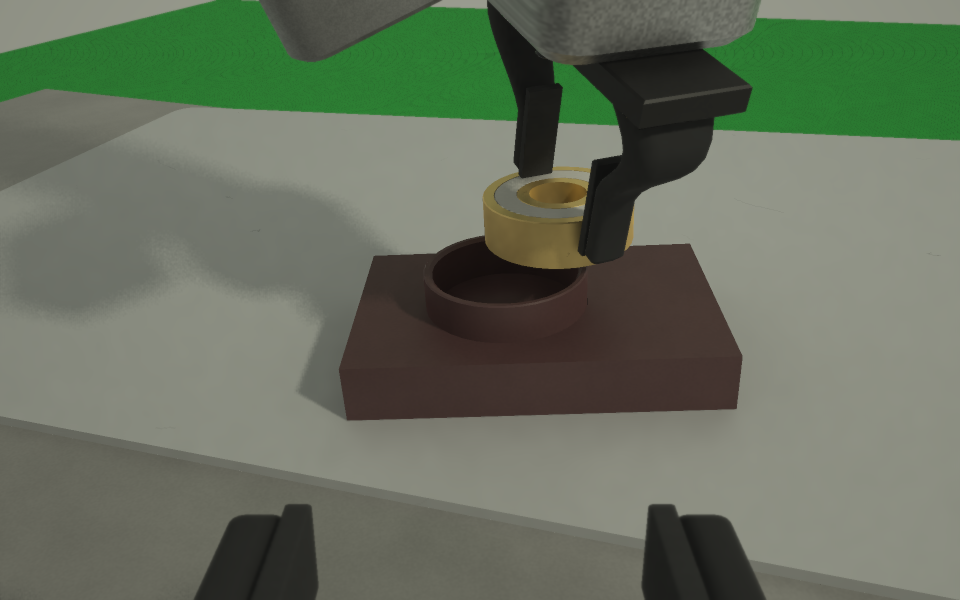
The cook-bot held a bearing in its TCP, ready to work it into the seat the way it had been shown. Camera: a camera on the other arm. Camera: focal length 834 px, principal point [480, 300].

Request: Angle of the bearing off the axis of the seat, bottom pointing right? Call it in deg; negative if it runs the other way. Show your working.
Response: Bottom at [558, 235]
10 mm back along its center line: [558, 201]
If it were straight, that would be at [558, 201]
The difference has a component of 0.1 px left
At about 3.79 px/mm, that's 0.1 / 3.79 = 0.0 mm
Its rear end leans asin(0.0 / 10) = 0° that way
So: 0
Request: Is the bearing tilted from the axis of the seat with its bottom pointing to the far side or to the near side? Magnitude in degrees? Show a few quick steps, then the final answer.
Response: If it were straight, the bearing would be seen about 66° from end-on
It's seen about 65° from end-on
Its rear end leans 66 - 65 = 1° to the near side, so its bottom points to the far side
So: 1 deg to the far side
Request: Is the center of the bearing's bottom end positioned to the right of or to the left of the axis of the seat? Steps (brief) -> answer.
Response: Bottom at [558, 235], seat at [504, 266]
Gap along the axis ≈ 8.7 mm
Pushed straight in, it lands at [558, 264]
Its miss has a component of 53.9 px right
Scale that way ≈ 3.63 px/mm
Offset = 53.9 / 3.63 = 14.8 mm
So: right
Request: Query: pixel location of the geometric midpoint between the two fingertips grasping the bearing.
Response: [563, 210]
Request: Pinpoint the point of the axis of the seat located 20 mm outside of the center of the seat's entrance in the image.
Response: [501, 198]
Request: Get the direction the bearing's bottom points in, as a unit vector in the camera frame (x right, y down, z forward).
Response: [0.06, 0.87, 0.48]
